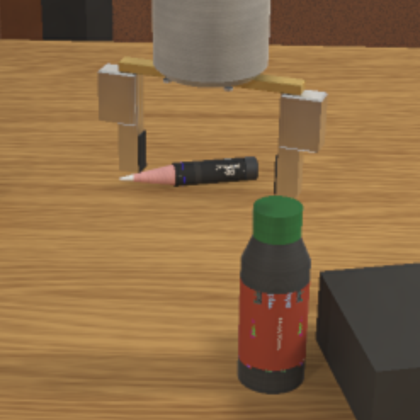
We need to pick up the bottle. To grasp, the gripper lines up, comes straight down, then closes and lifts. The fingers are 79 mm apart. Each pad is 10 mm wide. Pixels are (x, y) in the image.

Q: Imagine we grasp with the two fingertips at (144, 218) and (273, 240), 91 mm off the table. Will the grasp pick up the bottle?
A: No.
